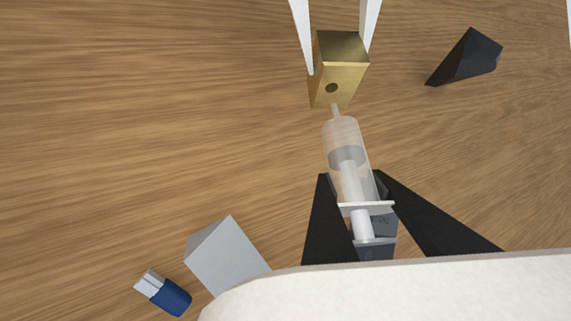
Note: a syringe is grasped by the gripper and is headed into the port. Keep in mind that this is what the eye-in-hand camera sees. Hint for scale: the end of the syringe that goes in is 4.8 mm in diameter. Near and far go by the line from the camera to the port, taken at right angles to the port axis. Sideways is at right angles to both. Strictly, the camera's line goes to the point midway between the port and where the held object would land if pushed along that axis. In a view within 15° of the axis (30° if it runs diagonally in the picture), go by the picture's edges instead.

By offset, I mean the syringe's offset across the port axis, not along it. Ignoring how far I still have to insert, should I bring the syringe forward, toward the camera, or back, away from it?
I should bring it forward.
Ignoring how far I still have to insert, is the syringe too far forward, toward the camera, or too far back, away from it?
It's too far back.
